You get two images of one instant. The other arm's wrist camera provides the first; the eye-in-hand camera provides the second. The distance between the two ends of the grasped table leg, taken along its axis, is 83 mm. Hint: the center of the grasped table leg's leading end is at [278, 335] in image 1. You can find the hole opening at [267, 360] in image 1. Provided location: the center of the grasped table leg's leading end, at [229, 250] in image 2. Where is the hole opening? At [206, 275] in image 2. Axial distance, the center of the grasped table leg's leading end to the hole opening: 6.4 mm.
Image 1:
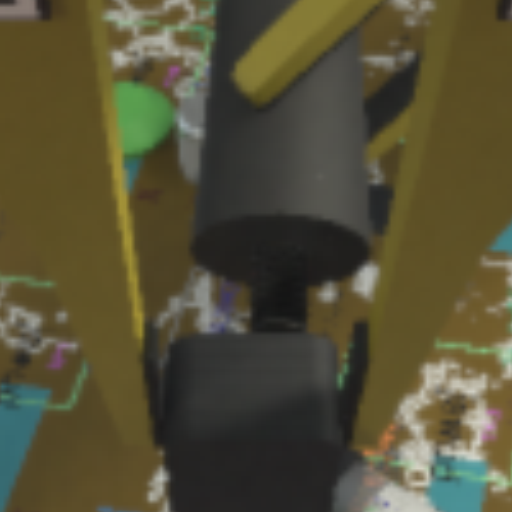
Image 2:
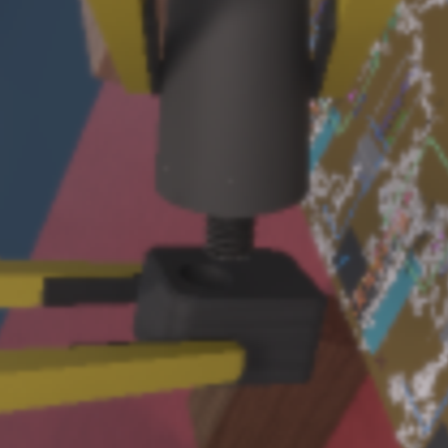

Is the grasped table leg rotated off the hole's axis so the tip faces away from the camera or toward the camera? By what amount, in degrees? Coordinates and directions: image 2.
away, 5°
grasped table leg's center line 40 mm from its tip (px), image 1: [284, 111]
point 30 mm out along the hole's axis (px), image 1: [264, 201]
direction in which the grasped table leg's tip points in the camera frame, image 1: [-0.04, 0.97, -0.24]
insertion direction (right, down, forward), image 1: [0.00, 0.92, -0.40]
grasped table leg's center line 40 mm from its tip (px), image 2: [236, 55]
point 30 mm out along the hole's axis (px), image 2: [232, 132]
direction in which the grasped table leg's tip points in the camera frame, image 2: [-0.04, 0.95, 0.32]
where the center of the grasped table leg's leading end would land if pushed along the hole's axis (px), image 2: [224, 280]
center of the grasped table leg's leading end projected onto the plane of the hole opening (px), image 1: [278, 370]
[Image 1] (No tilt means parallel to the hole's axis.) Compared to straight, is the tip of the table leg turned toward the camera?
No
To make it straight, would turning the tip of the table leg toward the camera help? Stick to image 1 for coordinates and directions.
Yes
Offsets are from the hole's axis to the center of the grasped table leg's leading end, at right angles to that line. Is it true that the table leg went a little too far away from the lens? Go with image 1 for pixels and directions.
Yes
